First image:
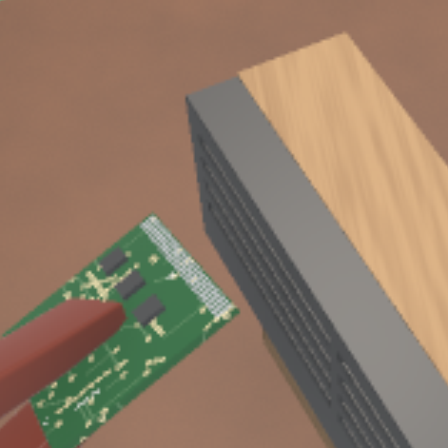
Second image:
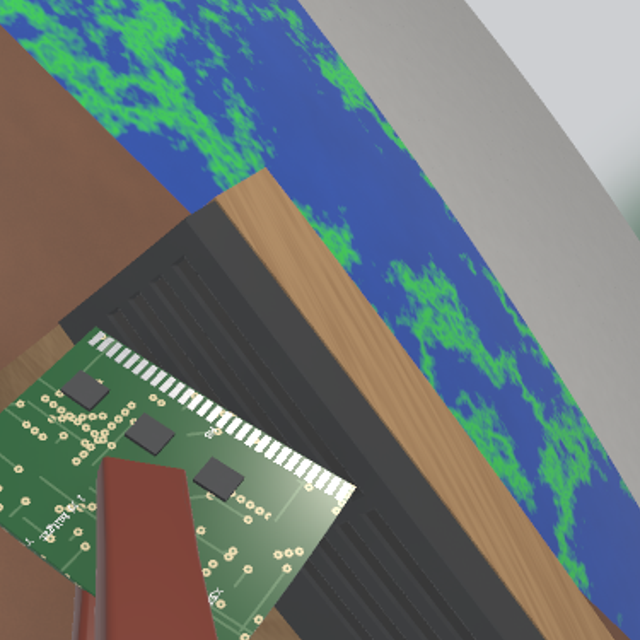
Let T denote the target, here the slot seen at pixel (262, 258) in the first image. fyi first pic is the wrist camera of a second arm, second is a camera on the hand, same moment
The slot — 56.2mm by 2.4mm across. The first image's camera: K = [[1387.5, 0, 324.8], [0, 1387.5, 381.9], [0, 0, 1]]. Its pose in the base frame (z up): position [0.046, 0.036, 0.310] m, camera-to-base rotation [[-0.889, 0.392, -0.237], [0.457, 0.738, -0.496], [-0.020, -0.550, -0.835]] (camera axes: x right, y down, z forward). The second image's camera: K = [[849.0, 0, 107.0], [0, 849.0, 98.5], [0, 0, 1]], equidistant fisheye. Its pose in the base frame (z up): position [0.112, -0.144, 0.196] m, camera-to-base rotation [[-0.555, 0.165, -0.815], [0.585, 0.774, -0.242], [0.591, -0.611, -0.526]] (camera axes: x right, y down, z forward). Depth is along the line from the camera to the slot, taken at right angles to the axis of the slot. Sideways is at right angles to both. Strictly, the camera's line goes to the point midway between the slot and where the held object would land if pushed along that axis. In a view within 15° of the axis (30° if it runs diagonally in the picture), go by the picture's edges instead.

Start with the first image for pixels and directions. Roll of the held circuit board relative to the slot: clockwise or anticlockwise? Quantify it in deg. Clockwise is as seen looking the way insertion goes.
anticlockwise, 28.8°
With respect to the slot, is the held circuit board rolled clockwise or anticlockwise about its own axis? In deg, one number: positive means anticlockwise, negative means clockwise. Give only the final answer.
28.8
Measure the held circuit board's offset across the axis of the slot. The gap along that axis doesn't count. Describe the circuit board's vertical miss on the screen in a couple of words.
Too far up
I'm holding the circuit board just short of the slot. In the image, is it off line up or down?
up
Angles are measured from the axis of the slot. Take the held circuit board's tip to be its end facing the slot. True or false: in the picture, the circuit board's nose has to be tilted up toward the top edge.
False
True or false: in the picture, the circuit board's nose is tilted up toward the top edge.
True
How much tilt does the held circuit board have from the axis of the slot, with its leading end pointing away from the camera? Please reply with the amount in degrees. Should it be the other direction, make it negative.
-9.9
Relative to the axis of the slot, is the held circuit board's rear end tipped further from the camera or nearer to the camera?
further
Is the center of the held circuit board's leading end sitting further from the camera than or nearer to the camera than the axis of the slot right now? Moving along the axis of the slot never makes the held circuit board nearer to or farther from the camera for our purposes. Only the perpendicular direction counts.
nearer
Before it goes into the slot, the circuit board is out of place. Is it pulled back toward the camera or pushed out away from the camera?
Pulled back
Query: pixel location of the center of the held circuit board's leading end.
(193, 257)
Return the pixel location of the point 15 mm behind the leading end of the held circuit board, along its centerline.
(132, 307)
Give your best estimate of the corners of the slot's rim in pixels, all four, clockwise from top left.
(202, 159), (328, 359), (328, 366), (203, 167)
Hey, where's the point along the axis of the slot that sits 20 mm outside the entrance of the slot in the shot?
(168, 296)
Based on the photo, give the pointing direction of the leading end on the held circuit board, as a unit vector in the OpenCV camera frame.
[0.77, -0.64, 0.03]
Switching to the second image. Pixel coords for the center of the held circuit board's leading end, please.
(219, 407)
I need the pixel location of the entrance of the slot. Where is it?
(244, 397)
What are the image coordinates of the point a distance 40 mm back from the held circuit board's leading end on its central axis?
(69, 572)
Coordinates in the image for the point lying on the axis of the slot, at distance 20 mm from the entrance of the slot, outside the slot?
(193, 449)
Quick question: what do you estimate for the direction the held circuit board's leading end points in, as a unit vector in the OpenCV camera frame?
[0.63, -0.45, 0.64]
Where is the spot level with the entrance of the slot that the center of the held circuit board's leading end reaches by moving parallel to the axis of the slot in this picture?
(251, 375)
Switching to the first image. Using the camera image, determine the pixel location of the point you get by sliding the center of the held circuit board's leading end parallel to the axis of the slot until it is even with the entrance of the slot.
(254, 232)
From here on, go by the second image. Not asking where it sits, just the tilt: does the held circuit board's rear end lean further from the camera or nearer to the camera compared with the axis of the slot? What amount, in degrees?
further, 19.2°
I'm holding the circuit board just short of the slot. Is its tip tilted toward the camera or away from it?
Toward the camera.
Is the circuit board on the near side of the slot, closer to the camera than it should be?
Yes
